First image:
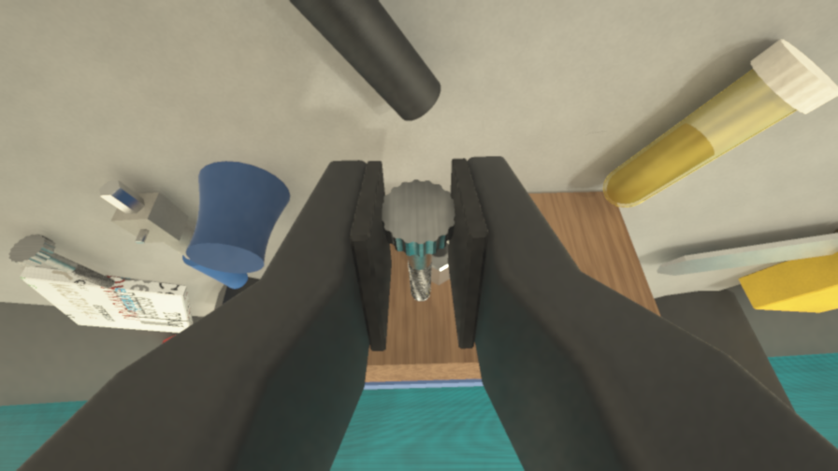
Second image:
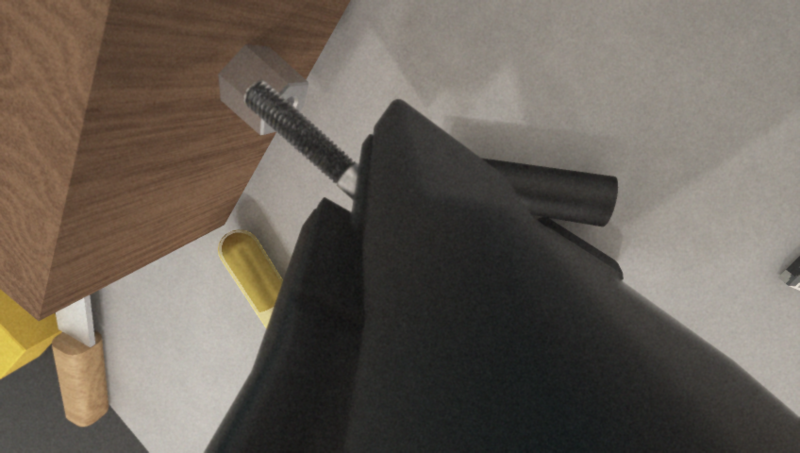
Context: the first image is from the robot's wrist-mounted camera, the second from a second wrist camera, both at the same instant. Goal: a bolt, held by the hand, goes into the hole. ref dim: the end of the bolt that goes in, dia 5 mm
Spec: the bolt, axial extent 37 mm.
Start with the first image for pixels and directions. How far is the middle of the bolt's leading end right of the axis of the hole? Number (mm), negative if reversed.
-4
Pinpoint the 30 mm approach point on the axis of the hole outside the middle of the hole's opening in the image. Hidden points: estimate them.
(444, 174)
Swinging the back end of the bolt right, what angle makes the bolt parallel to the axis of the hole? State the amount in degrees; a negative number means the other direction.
0
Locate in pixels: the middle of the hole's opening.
(438, 246)
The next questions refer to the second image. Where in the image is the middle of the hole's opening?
(285, 109)
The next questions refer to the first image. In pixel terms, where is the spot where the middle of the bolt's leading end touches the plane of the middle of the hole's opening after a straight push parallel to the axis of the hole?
(420, 292)
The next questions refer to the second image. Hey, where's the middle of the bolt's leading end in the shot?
(254, 91)
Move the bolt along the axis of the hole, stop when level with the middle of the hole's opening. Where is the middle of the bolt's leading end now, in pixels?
(253, 91)
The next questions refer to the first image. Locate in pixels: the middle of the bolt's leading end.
(420, 292)
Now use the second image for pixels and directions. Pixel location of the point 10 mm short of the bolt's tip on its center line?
(302, 135)
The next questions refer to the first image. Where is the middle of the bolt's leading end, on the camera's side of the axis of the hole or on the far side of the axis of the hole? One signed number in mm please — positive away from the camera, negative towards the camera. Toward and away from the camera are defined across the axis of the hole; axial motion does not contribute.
-13
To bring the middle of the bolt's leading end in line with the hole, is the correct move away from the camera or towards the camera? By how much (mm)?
13 mm away
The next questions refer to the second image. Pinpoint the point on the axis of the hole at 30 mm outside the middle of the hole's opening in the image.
(401, 212)
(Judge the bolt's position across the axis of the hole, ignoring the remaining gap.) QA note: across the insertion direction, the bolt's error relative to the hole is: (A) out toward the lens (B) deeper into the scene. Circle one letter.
A
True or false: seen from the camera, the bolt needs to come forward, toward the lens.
False
